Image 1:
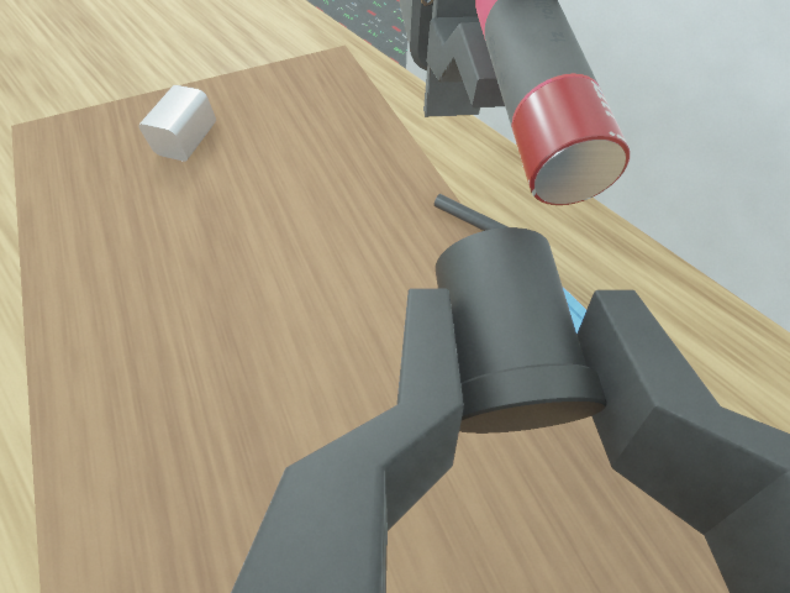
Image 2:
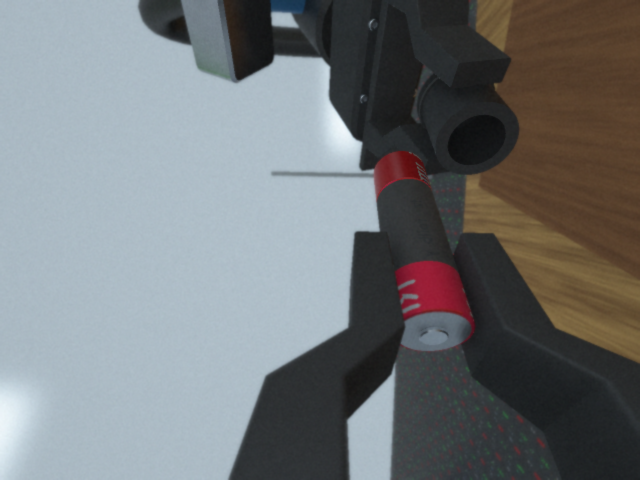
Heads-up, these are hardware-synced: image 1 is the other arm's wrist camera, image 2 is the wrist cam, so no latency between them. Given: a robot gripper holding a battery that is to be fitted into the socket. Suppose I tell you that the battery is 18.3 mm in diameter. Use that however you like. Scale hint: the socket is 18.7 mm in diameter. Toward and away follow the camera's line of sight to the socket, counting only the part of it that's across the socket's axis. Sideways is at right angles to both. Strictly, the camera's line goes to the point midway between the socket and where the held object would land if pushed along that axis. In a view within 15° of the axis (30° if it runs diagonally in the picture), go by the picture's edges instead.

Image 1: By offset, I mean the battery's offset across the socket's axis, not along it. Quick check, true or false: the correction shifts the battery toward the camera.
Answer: False
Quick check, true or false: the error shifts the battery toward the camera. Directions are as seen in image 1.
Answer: True
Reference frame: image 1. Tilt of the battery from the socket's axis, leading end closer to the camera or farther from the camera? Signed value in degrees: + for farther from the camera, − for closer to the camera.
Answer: -1
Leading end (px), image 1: [578, 174]
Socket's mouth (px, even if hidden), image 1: [491, 261]
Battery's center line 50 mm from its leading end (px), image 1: [522, 27]
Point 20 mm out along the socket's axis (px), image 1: [477, 196]
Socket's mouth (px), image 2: [476, 141]
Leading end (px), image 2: [398, 173]
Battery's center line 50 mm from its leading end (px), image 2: [421, 280]
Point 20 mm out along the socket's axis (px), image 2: [493, 173]
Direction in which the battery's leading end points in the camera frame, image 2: [0.04, -0.69, 0.72]
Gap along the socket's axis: 3 mm
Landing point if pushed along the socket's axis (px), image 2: [397, 168]
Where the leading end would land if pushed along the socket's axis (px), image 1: [583, 187]
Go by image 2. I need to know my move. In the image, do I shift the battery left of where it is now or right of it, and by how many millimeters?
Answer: Right of it, 28 mm
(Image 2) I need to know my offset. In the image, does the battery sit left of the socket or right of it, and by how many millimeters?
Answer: Left of it, 28 mm
